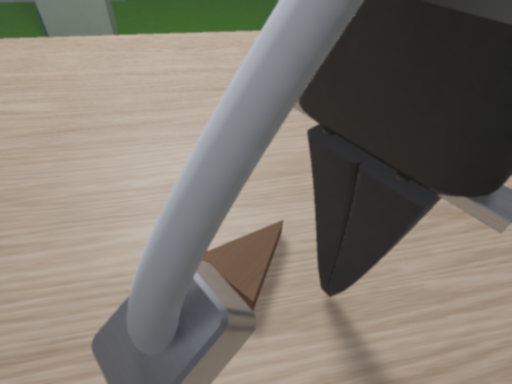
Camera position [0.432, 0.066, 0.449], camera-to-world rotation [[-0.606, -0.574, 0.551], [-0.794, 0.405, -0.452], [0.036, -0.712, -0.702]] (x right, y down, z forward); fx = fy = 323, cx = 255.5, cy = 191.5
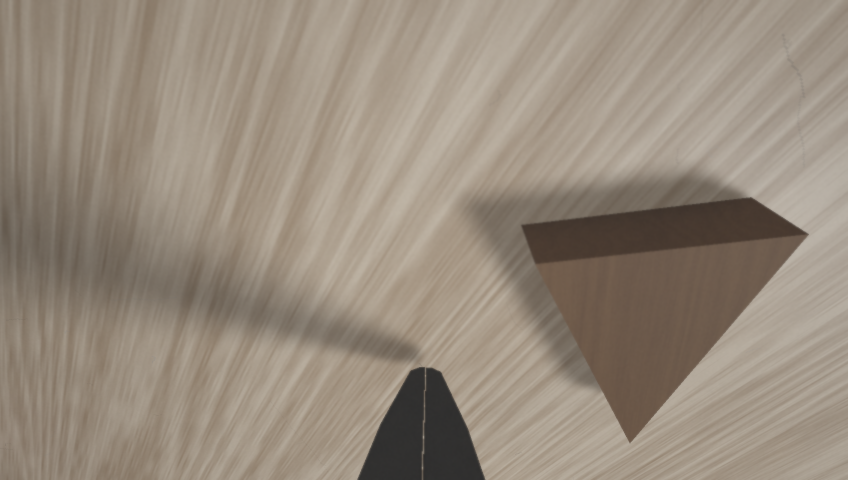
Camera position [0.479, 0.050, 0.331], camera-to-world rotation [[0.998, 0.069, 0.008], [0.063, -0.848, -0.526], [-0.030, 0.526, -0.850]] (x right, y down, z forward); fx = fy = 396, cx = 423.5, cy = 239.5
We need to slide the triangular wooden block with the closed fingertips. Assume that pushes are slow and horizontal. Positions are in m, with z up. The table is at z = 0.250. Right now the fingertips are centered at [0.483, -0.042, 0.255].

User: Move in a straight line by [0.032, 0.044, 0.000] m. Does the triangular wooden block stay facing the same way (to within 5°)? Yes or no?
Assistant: No
